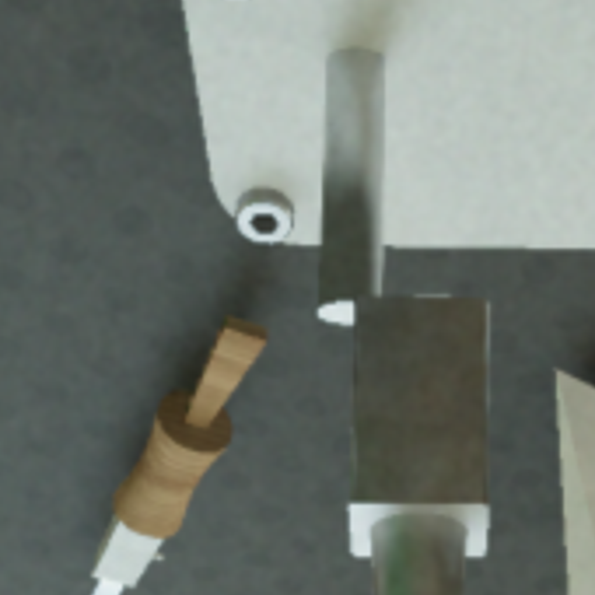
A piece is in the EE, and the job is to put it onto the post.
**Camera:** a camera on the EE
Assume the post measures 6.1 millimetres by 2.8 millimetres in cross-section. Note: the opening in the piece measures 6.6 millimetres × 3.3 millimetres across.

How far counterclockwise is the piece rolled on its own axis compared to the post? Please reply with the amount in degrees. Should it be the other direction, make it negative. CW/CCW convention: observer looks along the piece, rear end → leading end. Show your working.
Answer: Across its leading end, its midline runs from (355, 325) to (485, 326)
Matched to the post, that would run from (355, 325) to (485, 326)
So it's rolled about 0°
Final answer: 0
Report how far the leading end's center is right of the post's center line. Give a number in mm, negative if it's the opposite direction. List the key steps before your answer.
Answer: Leading end at (420, 325), post at (349, 313)
Gap along the axis ≈ 3.9 mm
Pushed straight on, it lands at (420, 291)
Its miss has a component of 70.6 px right
Scale that way ≈ 10.67 px/mm
Offset = 70.6 / 10.67 = 6.6 mm
Final answer: 6.6
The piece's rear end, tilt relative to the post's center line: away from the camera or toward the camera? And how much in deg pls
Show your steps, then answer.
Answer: If it were straight, the piece would be seen about 50° from end-on
It's seen about 52° from end-on
Its rear end leans 52 - 50 = 2° away from the camera, so its leading end points toward the camera
Final answer: away, 2°
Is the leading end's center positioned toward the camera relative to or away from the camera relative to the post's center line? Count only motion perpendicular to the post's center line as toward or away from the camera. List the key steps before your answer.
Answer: Leading end at (420, 325), post at (349, 313)
Gap along the axis ≈ 3.9 mm
Pushed straight on, it lands at (420, 291)
Its miss has a component of 24.5 px toward the camera
Scale that way ≈ 7.41 px/mm
Offset = 24.5 / 7.41 = 3.3 mm
Final answer: toward
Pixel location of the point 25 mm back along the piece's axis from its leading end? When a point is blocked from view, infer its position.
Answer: (418, 566)
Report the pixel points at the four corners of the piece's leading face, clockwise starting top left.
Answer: (353, 292), (487, 294), (483, 357), (357, 355)
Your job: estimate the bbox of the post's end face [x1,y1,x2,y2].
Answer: [318, 303, 381, 323]
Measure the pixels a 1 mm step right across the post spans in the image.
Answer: 10.6
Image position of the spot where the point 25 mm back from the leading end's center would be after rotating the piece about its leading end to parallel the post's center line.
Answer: (419, 562)
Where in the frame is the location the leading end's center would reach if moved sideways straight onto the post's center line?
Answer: (348, 347)
